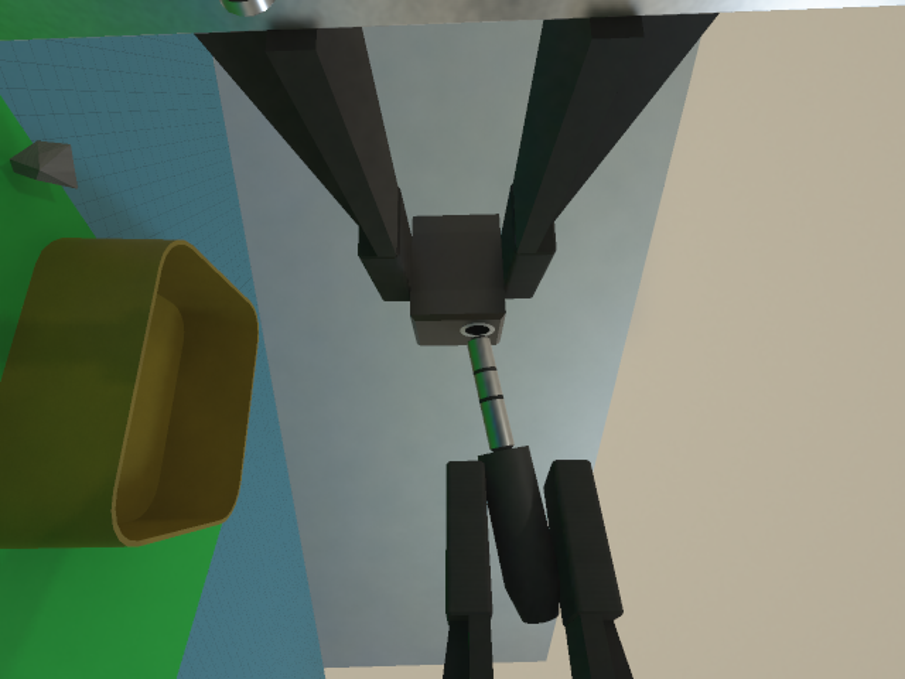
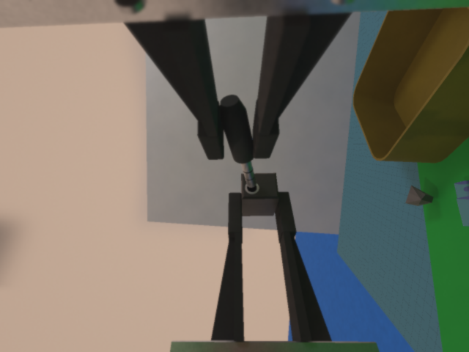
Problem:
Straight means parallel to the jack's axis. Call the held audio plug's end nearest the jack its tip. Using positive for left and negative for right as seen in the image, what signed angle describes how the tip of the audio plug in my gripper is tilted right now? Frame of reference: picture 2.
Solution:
-11°
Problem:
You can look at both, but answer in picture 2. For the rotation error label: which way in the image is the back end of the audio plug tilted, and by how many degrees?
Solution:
Left, 11°
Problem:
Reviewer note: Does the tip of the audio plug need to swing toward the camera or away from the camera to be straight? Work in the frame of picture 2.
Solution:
The tip needs to swing 5° away from the camera.
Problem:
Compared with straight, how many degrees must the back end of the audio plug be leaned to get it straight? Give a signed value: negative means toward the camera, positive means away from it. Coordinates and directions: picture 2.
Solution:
-5°
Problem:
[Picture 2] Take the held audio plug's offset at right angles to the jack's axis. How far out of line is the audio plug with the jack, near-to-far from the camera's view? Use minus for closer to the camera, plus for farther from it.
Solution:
+1.7 mm
